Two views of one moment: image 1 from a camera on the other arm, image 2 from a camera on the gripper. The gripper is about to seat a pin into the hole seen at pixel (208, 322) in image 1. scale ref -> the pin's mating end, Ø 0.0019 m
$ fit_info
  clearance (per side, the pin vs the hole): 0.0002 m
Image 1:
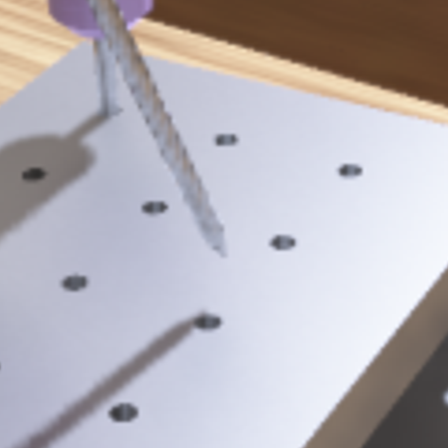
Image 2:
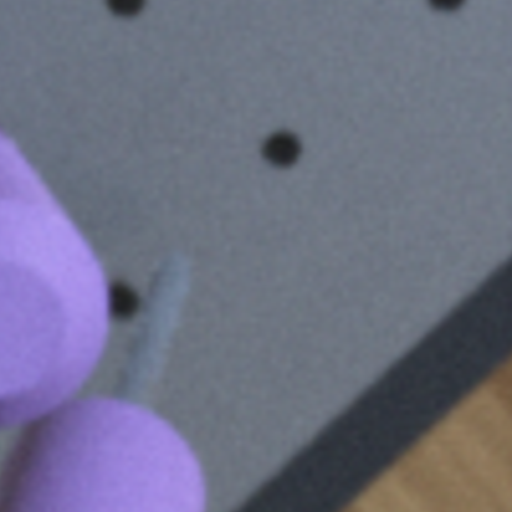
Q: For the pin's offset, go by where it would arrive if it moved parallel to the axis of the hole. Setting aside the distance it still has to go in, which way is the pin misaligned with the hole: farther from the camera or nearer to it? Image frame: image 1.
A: Farther
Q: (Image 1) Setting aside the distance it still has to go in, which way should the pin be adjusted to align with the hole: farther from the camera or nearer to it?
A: Nearer
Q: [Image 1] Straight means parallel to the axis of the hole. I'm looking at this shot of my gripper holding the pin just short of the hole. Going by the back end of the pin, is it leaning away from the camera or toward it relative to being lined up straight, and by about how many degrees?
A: Toward the camera, 10°
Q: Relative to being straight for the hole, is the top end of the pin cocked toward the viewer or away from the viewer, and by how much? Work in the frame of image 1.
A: Toward the viewer, 10°
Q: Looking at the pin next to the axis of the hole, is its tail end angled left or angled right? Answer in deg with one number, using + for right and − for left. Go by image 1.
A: -17
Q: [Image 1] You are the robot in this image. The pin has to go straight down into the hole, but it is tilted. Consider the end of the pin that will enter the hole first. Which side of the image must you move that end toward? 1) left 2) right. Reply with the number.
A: 1
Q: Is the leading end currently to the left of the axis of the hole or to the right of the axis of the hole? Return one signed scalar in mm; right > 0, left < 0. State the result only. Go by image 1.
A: 1.6
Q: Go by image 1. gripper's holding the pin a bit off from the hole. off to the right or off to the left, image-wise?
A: to the right
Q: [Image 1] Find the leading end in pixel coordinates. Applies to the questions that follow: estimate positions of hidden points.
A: [224, 256]
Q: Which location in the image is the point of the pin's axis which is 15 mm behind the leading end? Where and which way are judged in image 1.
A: [161, 126]
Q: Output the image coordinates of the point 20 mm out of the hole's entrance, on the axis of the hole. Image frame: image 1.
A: [194, 107]
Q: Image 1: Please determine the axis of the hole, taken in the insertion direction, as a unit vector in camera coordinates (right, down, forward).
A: [0.05, 0.85, 0.53]
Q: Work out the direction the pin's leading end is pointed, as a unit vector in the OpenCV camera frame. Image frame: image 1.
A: [0.32, 0.69, 0.65]
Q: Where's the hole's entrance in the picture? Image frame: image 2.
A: [120, 302]
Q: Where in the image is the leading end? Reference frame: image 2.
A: [179, 253]
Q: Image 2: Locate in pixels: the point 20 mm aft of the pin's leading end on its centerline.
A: [135, 388]
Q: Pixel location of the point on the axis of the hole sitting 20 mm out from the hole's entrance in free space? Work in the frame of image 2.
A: [197, 408]
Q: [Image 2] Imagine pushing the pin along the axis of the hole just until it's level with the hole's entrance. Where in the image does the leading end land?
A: [166, 238]
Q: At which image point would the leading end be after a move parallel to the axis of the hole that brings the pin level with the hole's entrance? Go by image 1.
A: [226, 290]
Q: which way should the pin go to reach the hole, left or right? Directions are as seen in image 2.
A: left
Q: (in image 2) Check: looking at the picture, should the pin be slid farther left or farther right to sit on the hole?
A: Farther left
